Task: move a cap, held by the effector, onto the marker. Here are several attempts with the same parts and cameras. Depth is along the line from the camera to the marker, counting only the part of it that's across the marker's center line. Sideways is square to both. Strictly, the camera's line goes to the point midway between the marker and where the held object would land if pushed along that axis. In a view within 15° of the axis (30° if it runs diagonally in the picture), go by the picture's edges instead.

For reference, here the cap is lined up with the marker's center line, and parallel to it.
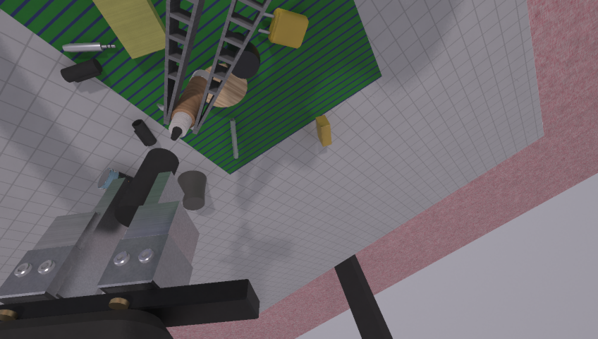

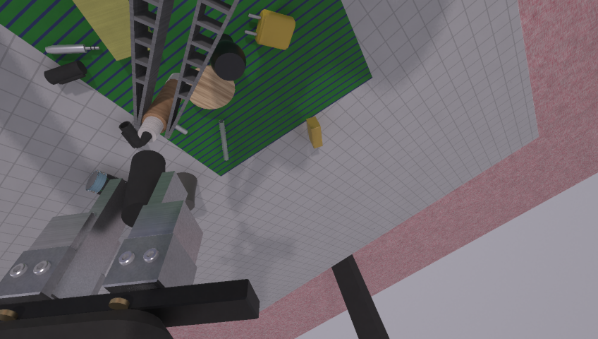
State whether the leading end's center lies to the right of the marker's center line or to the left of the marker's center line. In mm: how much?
right, 7.1 mm
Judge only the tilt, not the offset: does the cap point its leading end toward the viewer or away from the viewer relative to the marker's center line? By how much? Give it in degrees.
away, 11°
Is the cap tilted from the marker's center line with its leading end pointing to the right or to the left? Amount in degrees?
left, 11°
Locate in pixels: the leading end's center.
[148, 162]
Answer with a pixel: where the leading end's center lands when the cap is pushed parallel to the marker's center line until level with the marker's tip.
[158, 144]

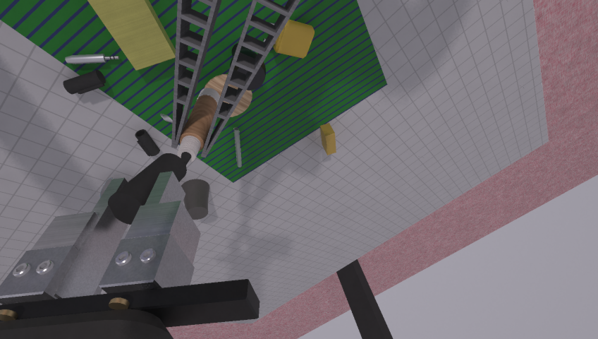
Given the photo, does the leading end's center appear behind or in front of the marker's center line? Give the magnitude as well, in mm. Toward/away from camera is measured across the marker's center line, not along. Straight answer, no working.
in front, 1.6 mm
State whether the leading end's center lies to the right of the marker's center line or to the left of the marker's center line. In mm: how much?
left, 4.3 mm
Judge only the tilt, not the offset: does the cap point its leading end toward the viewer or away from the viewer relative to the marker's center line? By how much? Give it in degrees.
away, 7°
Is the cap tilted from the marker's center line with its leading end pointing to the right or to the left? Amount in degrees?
right, 14°
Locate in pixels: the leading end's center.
[172, 166]
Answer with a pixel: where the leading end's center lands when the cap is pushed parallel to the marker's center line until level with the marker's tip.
[175, 159]

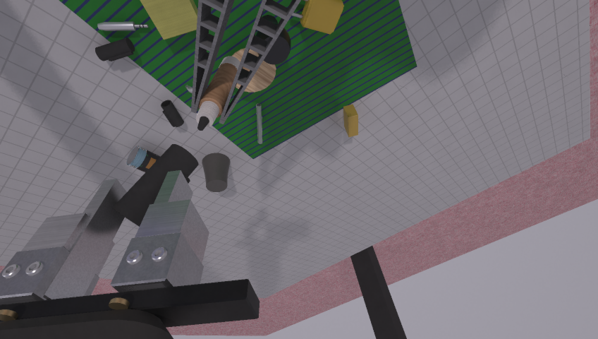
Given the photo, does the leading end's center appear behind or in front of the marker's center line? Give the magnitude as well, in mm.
in front, 1.6 mm
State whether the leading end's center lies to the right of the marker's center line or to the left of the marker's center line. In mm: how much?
left, 0.7 mm
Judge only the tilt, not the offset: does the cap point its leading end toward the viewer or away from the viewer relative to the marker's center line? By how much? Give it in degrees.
toward, 27°
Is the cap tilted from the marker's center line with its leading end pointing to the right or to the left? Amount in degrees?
right, 14°
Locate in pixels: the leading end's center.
[185, 154]
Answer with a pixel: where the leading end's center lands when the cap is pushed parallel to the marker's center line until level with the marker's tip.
[200, 125]

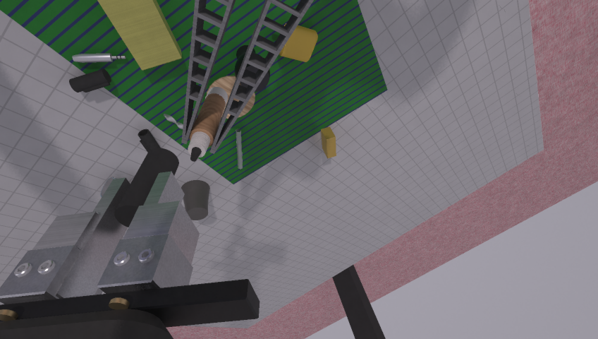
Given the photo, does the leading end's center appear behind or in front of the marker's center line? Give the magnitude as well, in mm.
in front, 0.7 mm
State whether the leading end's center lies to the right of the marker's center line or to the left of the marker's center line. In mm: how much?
left, 13.3 mm
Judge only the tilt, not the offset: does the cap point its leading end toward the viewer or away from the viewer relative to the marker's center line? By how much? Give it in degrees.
toward, 1°
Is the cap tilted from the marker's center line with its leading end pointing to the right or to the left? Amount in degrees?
left, 1°
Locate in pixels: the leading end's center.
[163, 159]
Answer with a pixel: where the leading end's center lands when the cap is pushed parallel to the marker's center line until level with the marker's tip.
[169, 148]

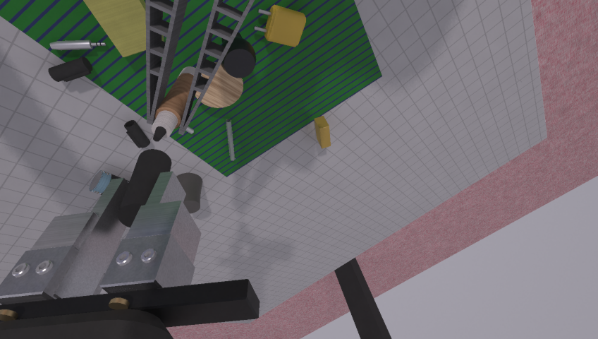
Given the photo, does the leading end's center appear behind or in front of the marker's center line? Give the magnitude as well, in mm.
behind, 6.6 mm
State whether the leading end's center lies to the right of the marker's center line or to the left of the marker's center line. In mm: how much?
right, 4.4 mm
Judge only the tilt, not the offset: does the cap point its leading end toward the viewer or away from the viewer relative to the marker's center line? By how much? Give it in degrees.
away, 6°
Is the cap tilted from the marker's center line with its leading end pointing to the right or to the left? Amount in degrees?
left, 6°
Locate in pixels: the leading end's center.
[155, 161]
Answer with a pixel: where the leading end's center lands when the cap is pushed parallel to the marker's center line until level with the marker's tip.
[160, 151]

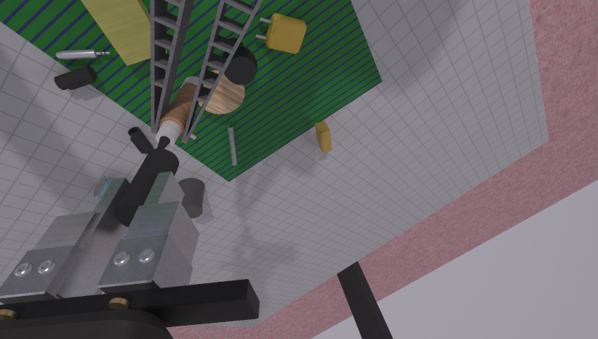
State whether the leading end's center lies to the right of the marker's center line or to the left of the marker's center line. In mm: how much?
right, 3.9 mm
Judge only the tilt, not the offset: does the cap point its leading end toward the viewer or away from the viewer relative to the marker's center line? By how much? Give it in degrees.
0°
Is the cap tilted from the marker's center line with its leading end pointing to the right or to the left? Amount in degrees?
0°
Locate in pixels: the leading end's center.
[163, 160]
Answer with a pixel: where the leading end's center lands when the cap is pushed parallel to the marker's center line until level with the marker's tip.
[168, 150]

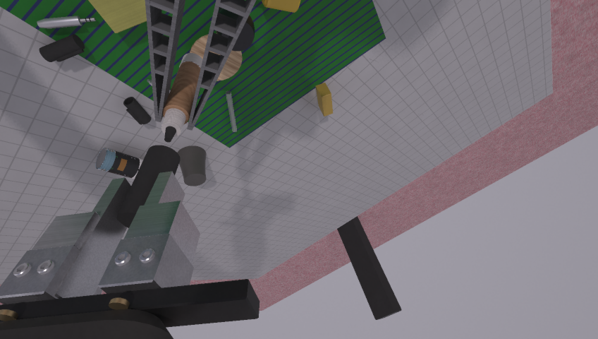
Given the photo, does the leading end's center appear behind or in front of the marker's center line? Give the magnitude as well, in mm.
behind, 1.6 mm
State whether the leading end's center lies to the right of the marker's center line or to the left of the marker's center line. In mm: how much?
right, 0.8 mm
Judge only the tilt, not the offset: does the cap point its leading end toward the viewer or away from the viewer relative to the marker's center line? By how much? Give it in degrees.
toward, 3°
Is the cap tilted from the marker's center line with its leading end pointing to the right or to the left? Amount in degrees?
right, 3°
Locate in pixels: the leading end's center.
[164, 155]
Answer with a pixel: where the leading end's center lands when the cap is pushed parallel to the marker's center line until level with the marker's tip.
[168, 142]
